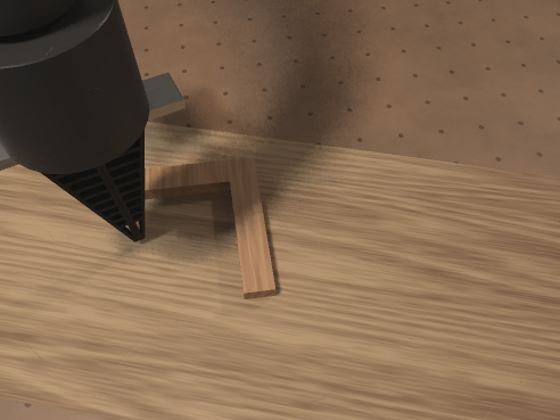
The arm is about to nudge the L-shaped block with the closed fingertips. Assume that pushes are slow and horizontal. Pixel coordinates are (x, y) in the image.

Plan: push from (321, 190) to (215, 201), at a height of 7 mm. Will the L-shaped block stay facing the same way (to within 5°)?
Yes
